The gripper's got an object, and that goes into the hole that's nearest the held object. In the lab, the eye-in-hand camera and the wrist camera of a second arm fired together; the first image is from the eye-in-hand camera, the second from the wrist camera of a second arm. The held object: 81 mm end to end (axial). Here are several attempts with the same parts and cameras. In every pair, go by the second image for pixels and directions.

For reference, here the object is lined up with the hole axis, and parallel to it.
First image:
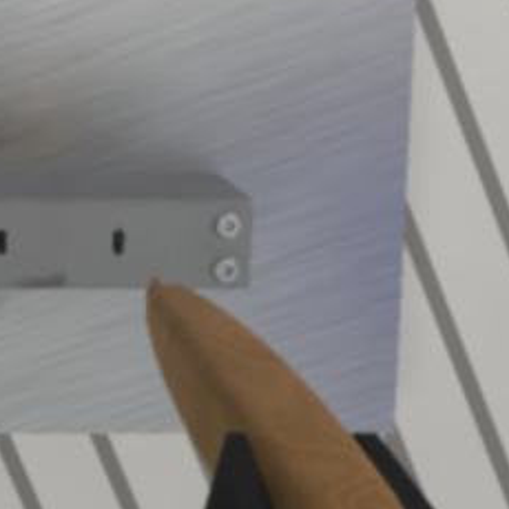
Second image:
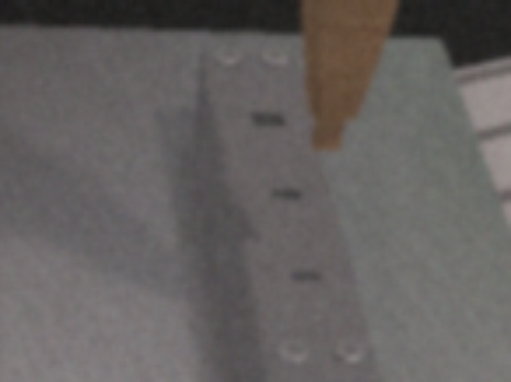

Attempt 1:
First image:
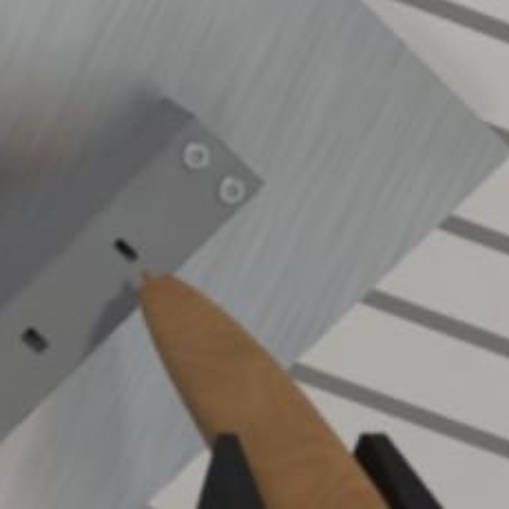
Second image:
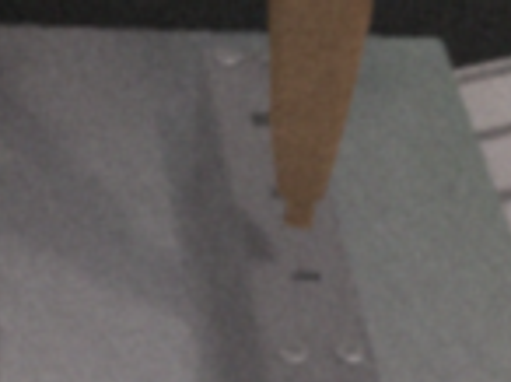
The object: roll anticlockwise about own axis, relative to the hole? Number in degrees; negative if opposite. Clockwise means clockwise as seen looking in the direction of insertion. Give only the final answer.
-17

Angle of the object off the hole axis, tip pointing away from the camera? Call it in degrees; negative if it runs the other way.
0

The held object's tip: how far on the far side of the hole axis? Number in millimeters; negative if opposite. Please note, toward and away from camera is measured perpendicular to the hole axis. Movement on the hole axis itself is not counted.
0

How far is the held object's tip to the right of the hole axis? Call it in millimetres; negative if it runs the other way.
-3

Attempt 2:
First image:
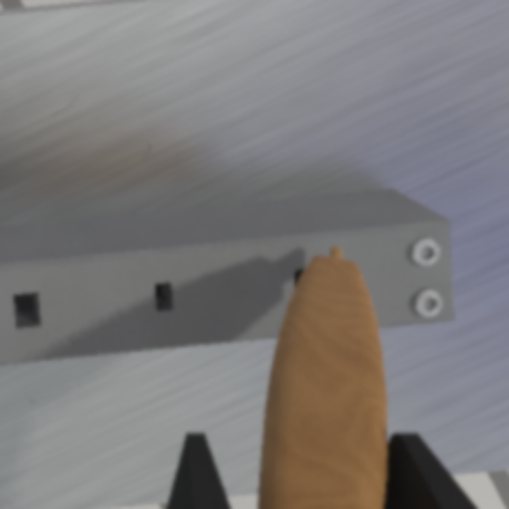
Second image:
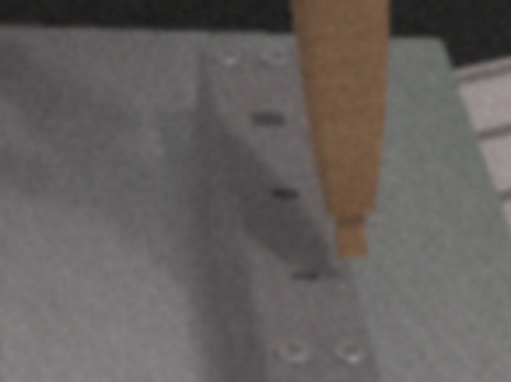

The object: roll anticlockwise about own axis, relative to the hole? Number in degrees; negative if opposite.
-6

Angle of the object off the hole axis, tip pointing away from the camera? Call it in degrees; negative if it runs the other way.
-27

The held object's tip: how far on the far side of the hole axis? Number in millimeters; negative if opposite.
-2

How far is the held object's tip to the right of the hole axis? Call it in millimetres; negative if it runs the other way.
7

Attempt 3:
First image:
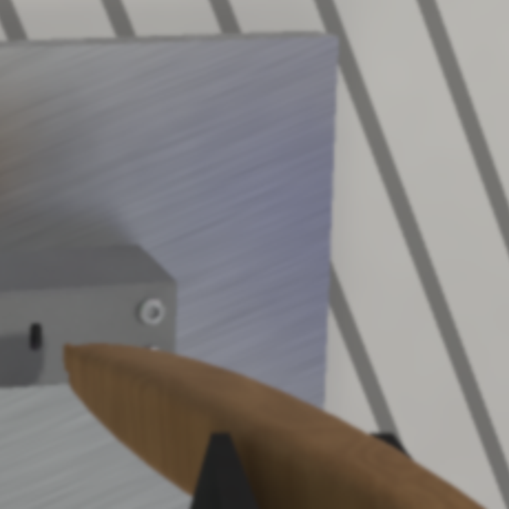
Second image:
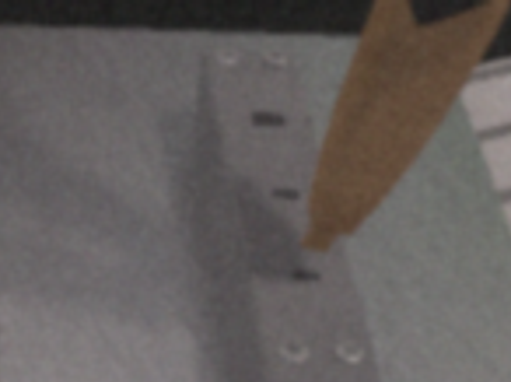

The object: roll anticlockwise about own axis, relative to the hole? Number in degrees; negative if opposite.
-1

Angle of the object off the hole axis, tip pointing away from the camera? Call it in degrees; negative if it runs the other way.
8

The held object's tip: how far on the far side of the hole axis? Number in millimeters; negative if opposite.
-3

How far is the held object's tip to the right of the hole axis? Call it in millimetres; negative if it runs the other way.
1
